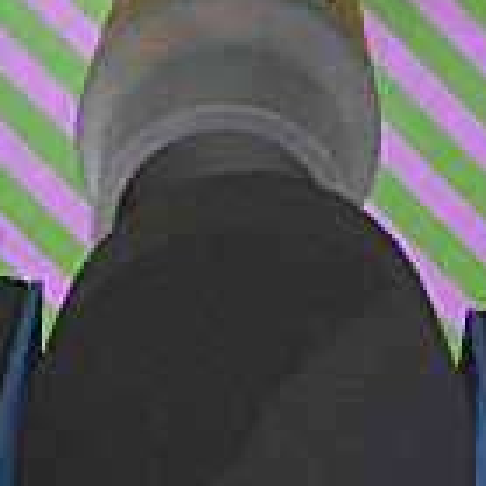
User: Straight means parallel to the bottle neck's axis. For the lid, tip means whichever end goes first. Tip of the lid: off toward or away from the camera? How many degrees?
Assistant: Away, 12°
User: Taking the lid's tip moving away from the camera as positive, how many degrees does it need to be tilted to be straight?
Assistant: -12°
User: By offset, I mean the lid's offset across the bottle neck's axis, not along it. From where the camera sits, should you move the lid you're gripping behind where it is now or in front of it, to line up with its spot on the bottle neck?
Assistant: Behind
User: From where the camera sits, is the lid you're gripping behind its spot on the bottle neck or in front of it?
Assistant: In front
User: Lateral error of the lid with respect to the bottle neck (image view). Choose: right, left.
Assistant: Right
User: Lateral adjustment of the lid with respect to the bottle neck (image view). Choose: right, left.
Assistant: Left
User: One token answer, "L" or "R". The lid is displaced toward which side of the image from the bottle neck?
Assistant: R
